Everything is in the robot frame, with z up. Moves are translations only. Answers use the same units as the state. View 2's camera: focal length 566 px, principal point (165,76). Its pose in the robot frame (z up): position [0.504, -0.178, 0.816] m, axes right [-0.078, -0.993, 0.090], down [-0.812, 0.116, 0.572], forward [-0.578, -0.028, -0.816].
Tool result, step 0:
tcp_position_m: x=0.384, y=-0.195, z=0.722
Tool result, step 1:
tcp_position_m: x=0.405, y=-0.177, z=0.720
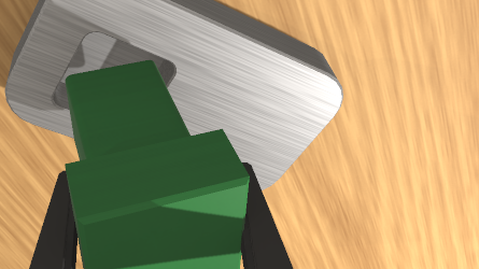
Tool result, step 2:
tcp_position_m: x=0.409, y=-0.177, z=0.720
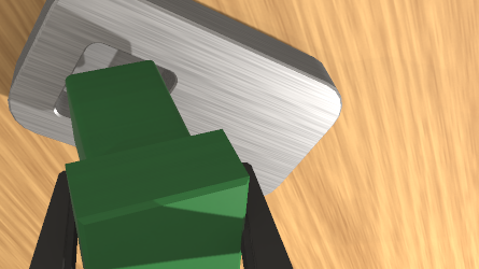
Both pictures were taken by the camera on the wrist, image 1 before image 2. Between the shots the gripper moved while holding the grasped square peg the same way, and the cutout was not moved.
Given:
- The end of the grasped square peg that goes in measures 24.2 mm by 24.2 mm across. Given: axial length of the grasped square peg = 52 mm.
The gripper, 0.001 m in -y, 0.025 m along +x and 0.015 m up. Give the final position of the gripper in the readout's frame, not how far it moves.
x=0.434, y=-0.178, z=0.735
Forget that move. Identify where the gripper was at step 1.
x=0.405, y=-0.177, z=0.720
